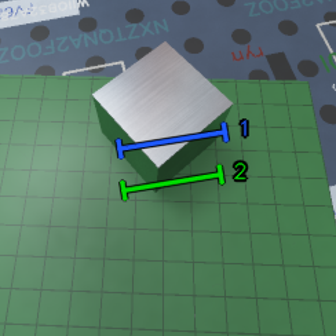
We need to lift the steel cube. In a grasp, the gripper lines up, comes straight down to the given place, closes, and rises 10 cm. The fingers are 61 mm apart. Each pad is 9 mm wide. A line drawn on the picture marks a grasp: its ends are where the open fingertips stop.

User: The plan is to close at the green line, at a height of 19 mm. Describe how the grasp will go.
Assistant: It slips out as the fingers close.
